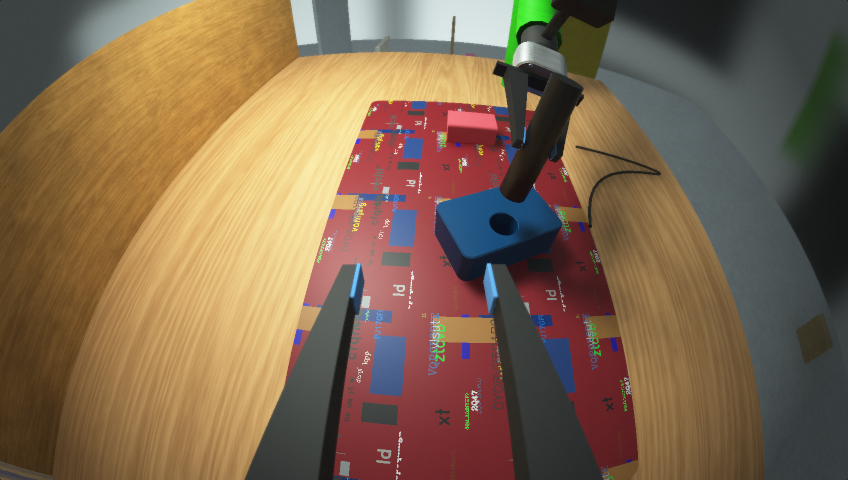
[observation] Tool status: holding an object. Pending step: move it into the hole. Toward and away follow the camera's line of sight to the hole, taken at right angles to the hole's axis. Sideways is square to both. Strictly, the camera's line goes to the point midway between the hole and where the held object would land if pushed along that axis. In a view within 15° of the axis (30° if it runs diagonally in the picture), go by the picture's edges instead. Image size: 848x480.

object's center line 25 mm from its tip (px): [522, 173]
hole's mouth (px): [504, 223]
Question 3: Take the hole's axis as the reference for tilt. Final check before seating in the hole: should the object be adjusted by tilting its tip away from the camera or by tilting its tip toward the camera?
It should be adjusted by tilting its tip 6.3° away from the camera.
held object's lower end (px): [512, 192]
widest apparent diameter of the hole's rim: 29 px
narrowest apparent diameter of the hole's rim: 21 px
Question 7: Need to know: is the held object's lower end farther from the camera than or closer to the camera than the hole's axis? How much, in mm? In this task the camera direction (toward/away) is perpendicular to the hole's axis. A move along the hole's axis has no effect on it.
4.8 mm farther
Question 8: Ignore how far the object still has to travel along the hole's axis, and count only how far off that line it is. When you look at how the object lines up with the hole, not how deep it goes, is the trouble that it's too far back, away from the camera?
Yes
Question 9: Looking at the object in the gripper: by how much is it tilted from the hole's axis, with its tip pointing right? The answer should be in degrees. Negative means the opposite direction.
-8.9
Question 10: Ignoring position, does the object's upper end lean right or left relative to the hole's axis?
right
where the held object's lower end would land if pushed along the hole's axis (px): [504, 220]
